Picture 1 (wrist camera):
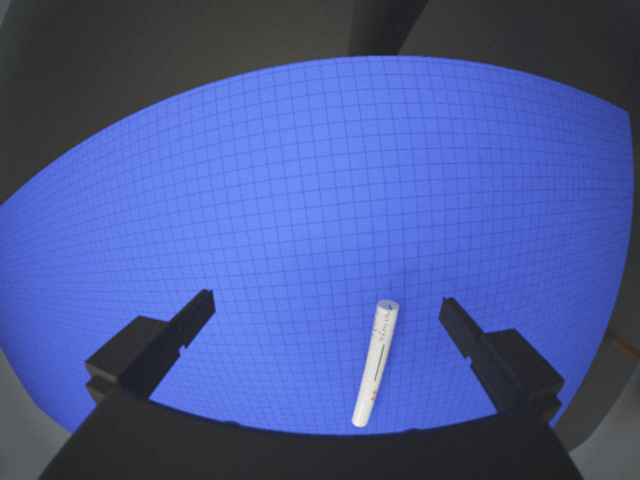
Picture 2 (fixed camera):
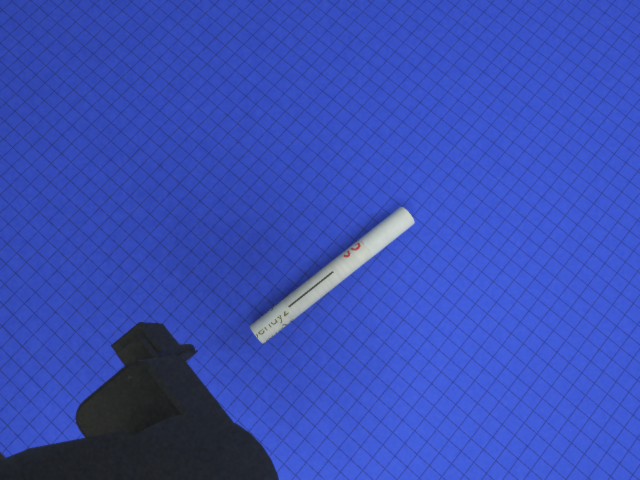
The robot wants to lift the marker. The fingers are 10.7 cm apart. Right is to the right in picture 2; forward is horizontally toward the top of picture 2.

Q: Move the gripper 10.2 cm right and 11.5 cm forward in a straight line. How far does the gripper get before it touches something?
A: All the way
